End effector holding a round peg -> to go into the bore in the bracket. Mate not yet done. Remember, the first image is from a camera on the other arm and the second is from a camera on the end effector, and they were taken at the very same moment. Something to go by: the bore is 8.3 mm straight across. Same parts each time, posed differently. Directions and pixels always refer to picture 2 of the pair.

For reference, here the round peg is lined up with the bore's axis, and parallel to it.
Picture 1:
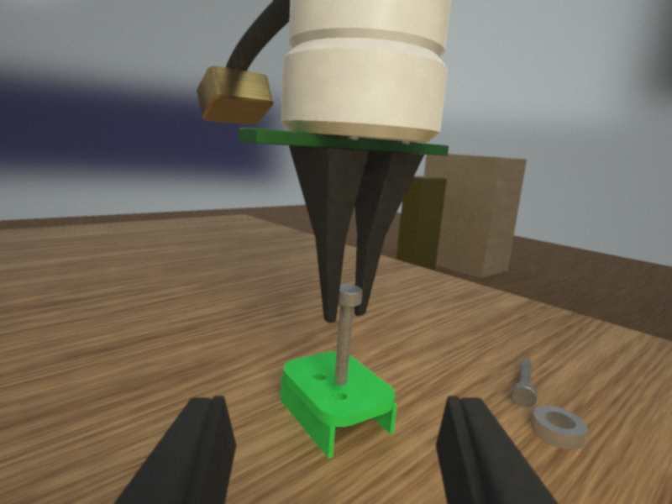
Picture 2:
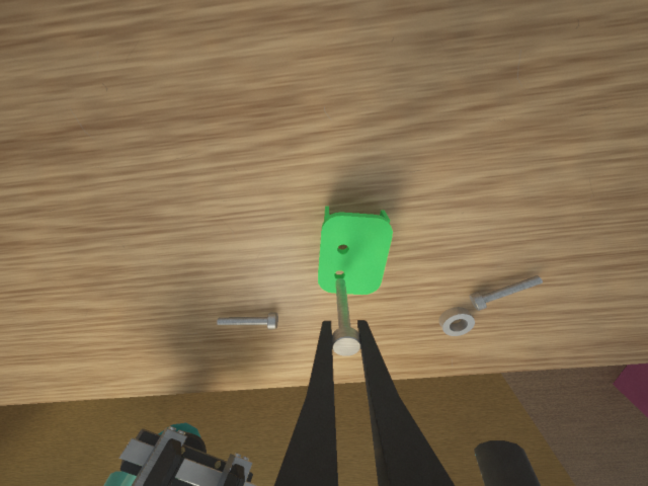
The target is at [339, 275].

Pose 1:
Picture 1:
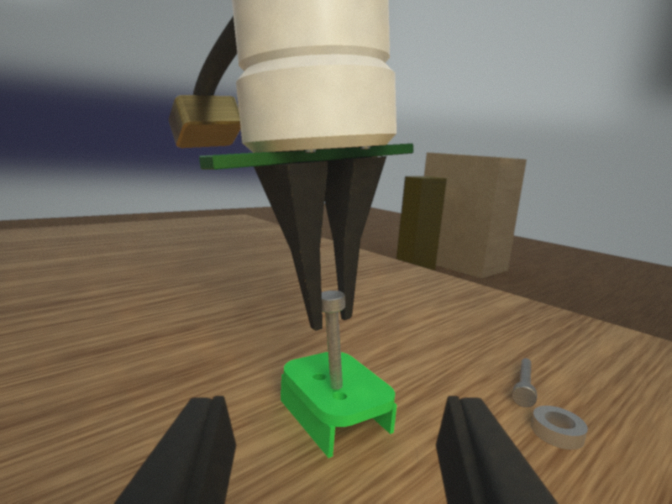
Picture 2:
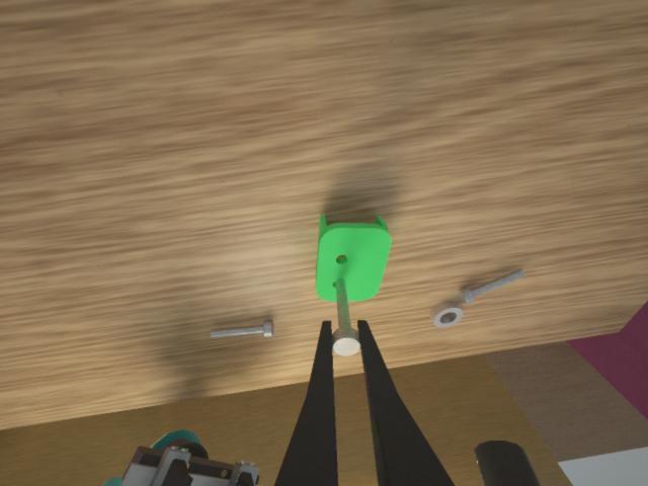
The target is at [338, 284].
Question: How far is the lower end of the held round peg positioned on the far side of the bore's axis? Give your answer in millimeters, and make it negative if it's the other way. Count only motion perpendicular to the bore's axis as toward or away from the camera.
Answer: -4.5
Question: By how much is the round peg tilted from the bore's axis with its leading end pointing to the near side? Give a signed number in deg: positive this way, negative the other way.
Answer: -6
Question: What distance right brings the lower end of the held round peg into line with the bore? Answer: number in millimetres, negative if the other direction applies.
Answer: -2.1
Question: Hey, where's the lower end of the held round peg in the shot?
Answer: [340, 282]
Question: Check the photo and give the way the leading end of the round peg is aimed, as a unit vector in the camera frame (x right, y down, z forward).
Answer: [0.00, -0.49, 0.87]
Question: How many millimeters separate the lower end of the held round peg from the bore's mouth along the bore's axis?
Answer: 3.3 mm

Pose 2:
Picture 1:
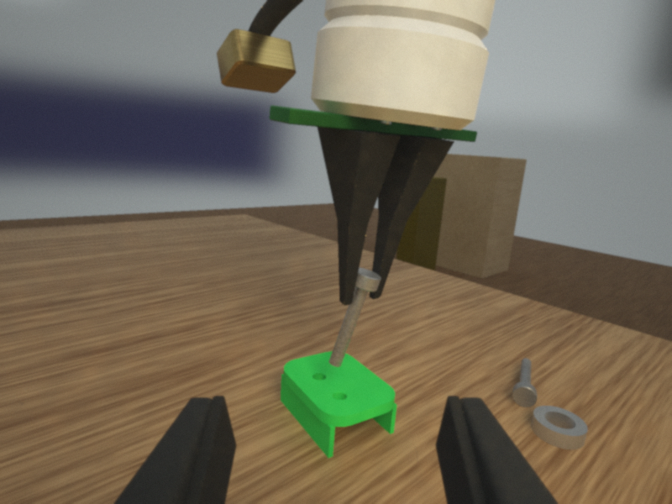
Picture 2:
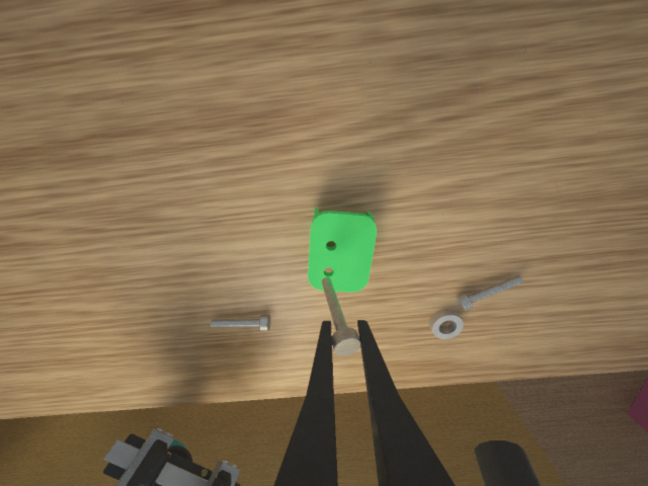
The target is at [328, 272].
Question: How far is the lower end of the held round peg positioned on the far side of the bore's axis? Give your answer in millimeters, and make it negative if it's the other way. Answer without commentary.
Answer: -3.7
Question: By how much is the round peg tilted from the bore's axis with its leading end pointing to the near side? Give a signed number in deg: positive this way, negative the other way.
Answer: +9
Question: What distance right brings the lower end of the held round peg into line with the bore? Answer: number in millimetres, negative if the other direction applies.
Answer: +2.2
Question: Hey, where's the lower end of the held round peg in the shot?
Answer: [326, 281]
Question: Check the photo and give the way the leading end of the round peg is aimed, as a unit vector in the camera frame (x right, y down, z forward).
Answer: [-0.20, -0.52, 0.83]
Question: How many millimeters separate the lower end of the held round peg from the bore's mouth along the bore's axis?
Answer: 19.7 mm

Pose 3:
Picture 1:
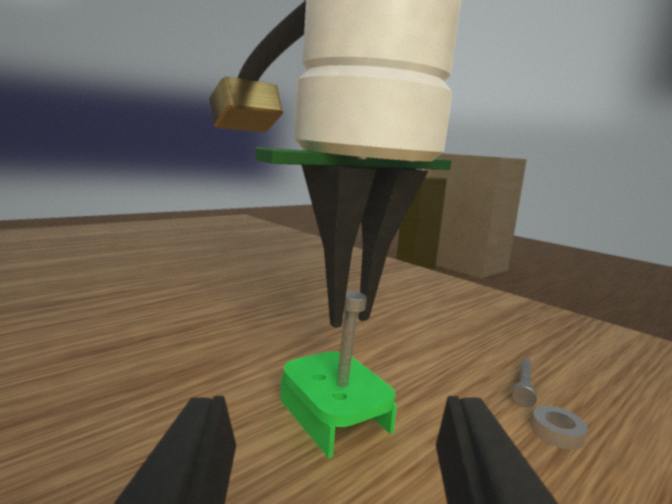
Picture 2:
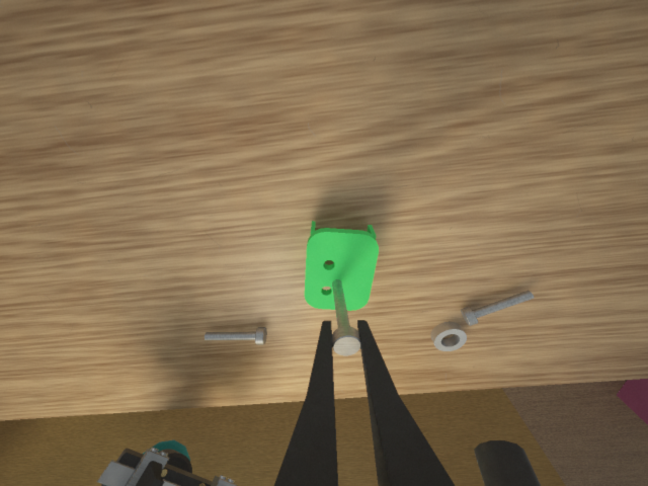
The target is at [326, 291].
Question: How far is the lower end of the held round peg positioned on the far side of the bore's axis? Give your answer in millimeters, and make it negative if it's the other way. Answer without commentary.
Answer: -7.3
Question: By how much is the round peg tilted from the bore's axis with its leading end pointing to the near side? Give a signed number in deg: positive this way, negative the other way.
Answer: 0
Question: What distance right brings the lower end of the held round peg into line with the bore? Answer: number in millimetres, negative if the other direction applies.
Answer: -8.2
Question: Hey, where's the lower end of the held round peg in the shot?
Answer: [337, 283]
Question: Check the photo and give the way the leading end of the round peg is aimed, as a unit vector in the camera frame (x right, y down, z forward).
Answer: [-0.05, -0.46, 0.89]
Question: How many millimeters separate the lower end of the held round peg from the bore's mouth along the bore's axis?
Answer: 0.9 mm

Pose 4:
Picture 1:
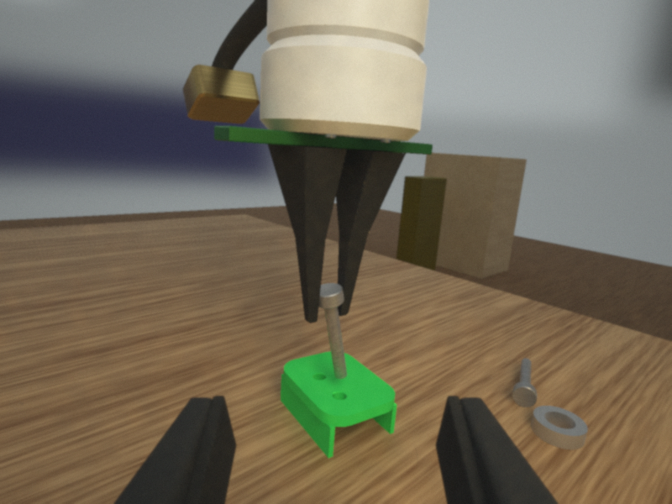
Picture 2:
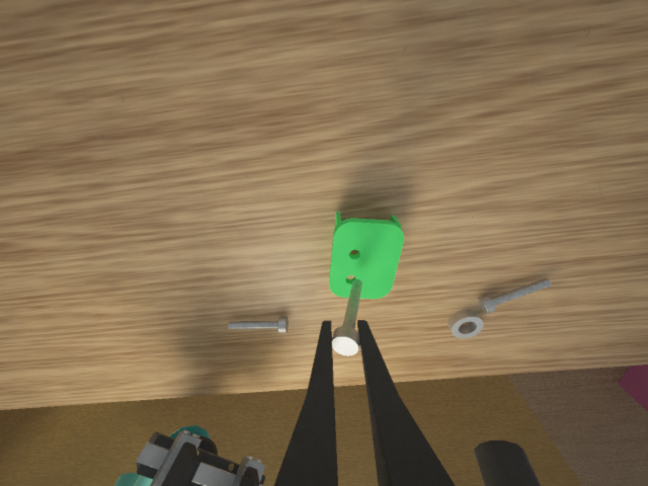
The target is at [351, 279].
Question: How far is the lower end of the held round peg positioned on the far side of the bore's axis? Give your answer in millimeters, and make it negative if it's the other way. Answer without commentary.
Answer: -3.9
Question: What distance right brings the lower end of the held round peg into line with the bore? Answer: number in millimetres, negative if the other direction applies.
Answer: -4.4
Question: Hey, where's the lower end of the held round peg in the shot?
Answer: [357, 283]
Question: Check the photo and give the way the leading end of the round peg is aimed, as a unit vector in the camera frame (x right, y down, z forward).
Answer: [0.24, -0.47, 0.85]
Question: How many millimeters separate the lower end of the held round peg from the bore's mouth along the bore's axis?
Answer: 10.0 mm

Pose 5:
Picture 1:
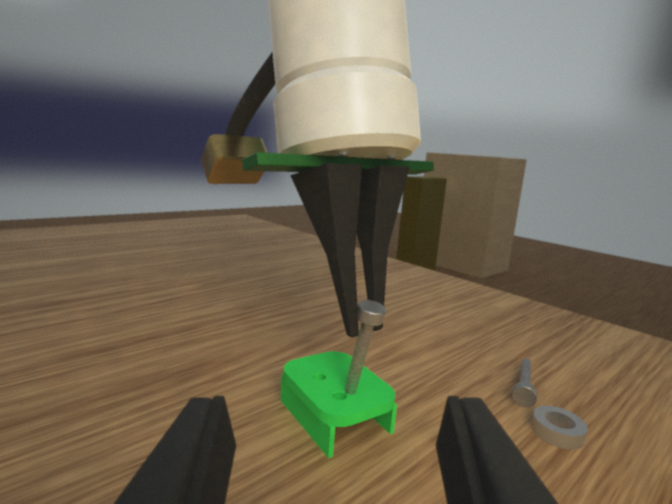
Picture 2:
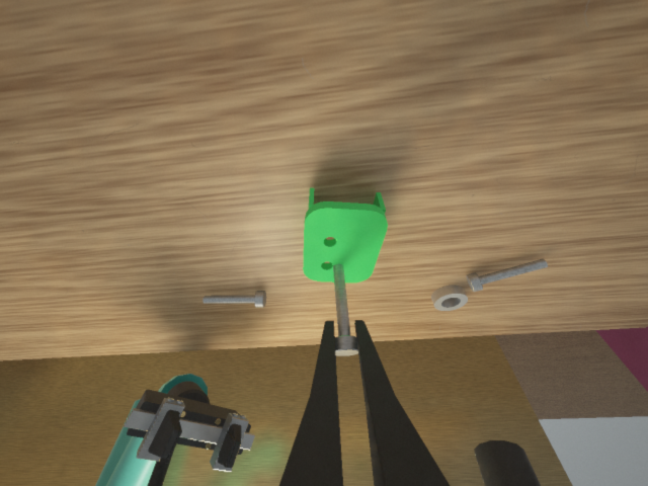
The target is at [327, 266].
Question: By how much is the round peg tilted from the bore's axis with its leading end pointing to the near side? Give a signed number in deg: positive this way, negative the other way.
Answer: +10
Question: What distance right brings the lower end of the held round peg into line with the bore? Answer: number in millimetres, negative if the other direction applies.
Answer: -7.9
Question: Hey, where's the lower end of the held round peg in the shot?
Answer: [338, 266]
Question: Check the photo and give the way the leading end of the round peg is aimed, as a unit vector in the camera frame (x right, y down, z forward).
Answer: [-0.05, -0.81, 0.59]
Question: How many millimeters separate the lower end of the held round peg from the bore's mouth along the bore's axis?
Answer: 0.8 mm
